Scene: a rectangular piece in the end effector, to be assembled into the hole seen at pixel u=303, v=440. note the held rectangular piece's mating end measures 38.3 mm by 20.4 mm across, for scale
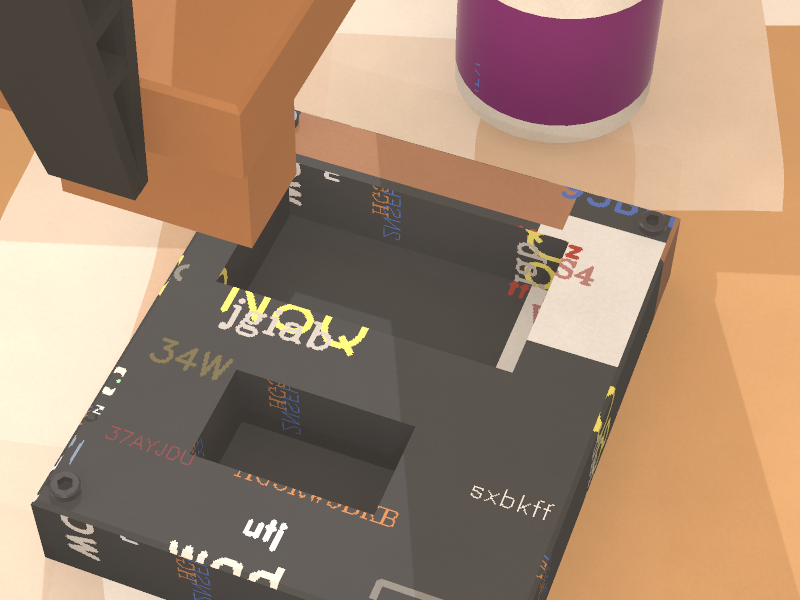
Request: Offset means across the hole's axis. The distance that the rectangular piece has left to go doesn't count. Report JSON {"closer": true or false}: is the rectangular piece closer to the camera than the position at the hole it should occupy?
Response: {"closer": false}

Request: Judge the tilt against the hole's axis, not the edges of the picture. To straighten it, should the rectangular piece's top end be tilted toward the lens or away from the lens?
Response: Toward the lens, 2 degrees.

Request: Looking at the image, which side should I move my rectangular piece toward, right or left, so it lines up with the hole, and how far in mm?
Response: Right, 19.4 mm

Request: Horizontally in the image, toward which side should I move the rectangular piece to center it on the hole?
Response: The right.

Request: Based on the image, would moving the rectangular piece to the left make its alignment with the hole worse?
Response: Yes
